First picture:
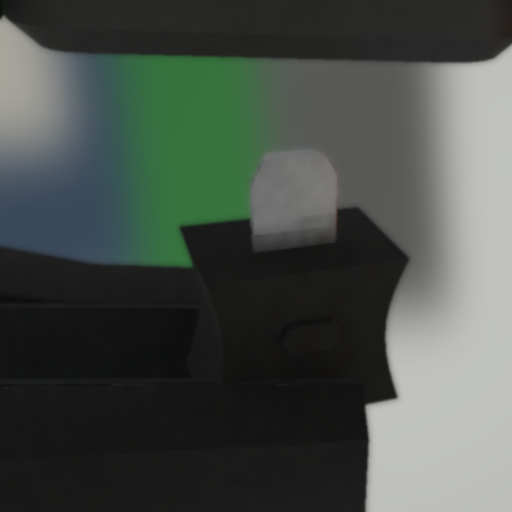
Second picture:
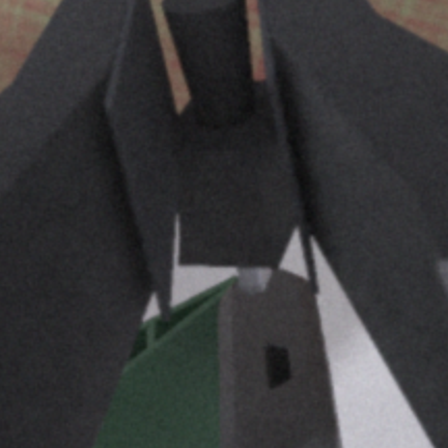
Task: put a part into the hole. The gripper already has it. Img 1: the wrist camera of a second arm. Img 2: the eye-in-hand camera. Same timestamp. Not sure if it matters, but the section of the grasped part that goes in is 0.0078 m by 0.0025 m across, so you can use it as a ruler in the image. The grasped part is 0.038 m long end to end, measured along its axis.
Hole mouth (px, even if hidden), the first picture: (238, 43)
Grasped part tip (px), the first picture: (291, 153)
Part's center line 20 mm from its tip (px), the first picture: (289, 353)
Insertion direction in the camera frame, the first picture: [0.04, -0.90, -0.43]
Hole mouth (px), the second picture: (278, 363)
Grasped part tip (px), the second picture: (260, 281)
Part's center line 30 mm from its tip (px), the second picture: (215, 58)
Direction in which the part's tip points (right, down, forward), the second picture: [0.18, 0.93, 0.32]
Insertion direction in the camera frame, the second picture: [0.19, 0.93, 0.31]
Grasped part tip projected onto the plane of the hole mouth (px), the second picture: (273, 341)
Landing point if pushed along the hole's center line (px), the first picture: (292, 45)
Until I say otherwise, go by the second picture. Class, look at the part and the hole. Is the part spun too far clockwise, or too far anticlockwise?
clockwise
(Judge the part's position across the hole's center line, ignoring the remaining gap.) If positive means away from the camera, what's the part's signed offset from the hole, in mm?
+4.3 mm
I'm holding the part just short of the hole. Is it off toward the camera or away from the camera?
It's off away from the camera.
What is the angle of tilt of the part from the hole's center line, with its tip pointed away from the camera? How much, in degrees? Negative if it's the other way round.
0.4
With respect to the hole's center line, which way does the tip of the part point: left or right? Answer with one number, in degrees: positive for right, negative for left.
-0.4
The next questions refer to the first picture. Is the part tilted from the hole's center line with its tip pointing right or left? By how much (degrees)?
Right, 0.3°
